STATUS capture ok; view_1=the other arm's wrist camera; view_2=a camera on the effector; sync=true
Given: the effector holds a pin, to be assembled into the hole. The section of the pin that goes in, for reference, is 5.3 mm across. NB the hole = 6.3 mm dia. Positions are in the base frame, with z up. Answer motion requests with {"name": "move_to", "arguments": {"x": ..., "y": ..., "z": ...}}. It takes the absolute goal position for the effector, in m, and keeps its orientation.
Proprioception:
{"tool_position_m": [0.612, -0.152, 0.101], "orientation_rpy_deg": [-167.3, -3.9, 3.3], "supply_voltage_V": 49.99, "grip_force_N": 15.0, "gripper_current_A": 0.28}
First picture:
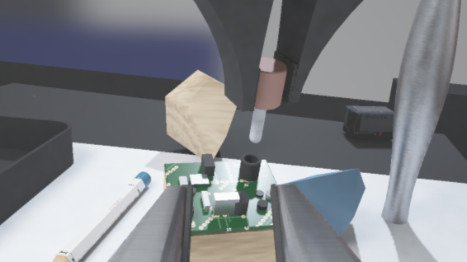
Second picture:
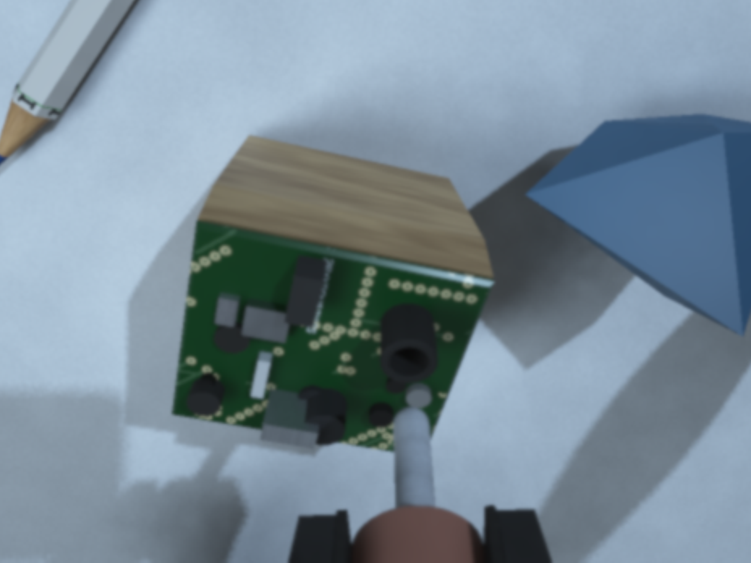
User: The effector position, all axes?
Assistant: [0.612, -0.152, 0.101]
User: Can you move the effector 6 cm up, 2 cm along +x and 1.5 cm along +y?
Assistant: {"name": "move_to", "arguments": {"x": 0.632, "y": -0.137, "z": 0.161}}
